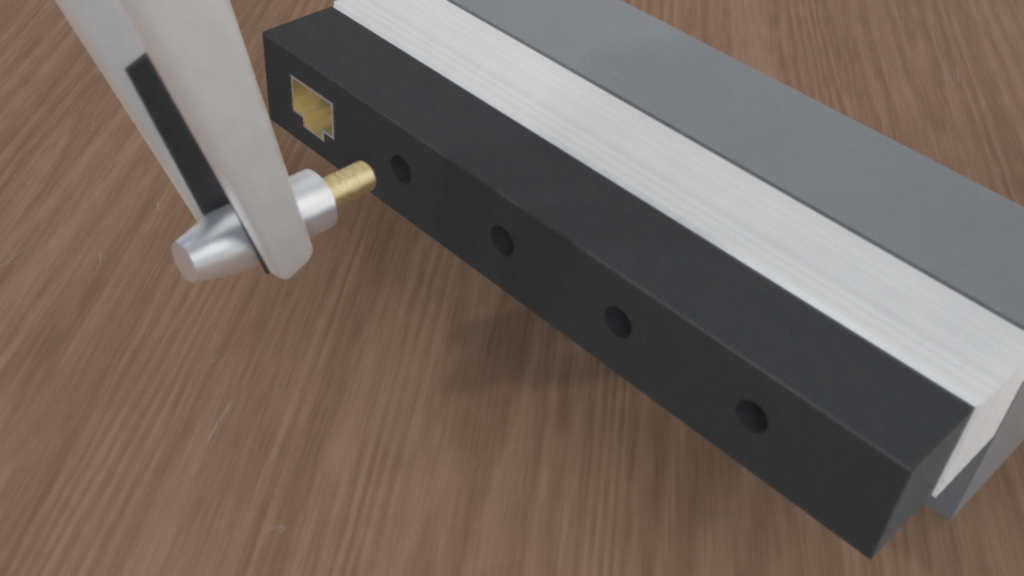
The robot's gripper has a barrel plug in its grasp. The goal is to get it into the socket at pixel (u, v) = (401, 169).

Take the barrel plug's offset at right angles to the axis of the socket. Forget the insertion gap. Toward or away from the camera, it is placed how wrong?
Too much toward the camera
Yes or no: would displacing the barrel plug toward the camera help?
No
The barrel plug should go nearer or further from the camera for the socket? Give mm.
Further, 11.0 mm.
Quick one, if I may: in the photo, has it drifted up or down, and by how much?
Up, 1.8 mm
